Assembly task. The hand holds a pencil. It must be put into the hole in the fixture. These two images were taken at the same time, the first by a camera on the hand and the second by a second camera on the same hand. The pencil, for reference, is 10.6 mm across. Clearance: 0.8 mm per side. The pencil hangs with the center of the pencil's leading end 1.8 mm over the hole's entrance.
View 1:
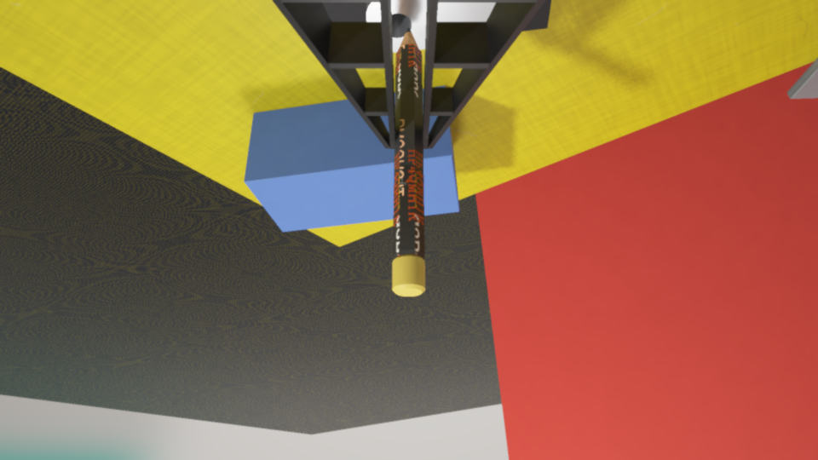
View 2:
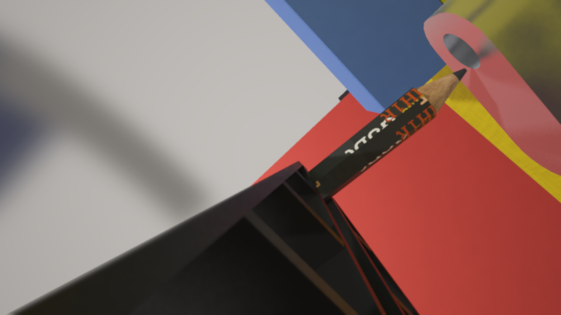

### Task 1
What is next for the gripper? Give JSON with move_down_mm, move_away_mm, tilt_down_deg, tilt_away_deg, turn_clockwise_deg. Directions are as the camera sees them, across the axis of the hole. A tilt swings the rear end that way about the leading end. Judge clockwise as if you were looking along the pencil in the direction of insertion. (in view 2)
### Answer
{"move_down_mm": -4.3, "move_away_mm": -2.0, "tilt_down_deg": 4, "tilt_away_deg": -3, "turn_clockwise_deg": 0}
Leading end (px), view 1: [408, 28]
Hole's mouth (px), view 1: [397, 26]
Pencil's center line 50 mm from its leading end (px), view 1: [408, 128]
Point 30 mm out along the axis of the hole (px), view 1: [399, 78]
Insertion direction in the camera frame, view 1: [-0.04, -0.87, 0.49]
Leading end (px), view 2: [465, 69]
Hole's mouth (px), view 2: [461, 51]
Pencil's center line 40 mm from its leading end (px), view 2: [347, 163]
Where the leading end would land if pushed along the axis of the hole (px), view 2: [470, 64]
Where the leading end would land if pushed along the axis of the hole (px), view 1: [408, 26]
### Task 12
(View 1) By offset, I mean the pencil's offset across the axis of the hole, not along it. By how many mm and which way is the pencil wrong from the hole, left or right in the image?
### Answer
4.7 mm right
